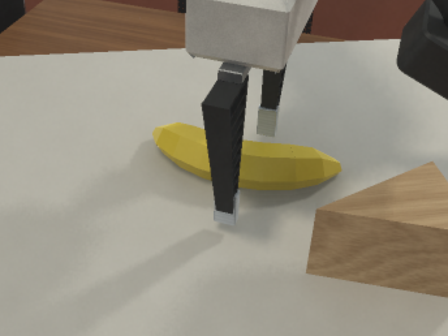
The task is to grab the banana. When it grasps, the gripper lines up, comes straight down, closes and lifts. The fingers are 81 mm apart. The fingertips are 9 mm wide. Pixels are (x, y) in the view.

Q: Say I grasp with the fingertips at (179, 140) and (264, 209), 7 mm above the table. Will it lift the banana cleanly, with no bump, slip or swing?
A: No
